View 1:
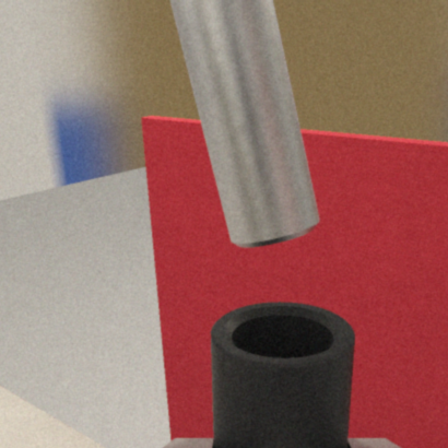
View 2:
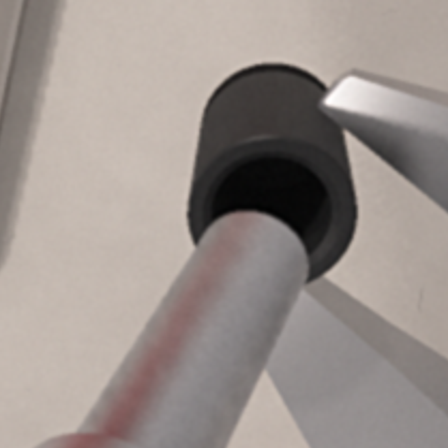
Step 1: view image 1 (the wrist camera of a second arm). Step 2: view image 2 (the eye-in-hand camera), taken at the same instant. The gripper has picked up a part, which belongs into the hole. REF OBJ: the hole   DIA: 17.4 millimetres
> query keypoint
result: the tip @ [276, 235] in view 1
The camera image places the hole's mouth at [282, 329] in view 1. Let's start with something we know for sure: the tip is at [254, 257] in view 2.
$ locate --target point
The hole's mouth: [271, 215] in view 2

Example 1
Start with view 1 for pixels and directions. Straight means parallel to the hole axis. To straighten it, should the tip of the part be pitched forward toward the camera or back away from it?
The tip should be pitched back away from the camera.

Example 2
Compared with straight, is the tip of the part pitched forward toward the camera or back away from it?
The tip is pitched forward toward the camera.

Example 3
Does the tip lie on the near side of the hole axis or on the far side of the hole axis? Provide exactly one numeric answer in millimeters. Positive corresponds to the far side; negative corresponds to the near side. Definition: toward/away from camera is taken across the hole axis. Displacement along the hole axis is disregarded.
+2

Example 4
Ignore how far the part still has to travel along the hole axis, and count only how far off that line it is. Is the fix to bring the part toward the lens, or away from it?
Toward the lens, 2 mm.
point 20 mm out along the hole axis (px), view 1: [285, 215]
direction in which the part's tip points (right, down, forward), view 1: [0.24, 0.94, 0.26]
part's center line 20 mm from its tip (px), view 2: [211, 334]
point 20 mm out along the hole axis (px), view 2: [271, 270]
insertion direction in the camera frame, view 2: [0.19, -0.38, 0.90]
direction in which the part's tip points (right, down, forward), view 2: [0.41, -0.46, 0.78]
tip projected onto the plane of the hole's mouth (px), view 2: [255, 214]
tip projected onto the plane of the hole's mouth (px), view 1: [274, 325]

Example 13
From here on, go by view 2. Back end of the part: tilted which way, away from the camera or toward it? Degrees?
Away from the camera, 6°

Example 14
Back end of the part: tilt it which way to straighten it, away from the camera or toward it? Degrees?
Toward the camera, 6°
